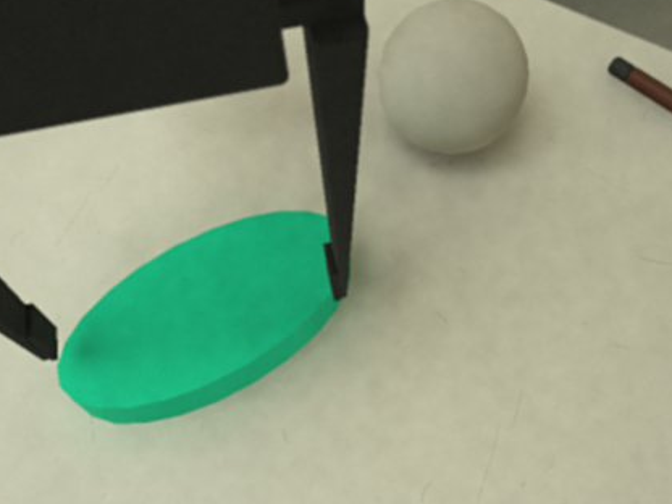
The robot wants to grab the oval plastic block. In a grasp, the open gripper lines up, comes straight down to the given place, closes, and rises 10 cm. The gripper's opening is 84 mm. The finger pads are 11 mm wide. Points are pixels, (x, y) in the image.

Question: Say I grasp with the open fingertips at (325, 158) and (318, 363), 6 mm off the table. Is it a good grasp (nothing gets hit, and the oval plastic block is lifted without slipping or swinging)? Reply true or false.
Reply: false
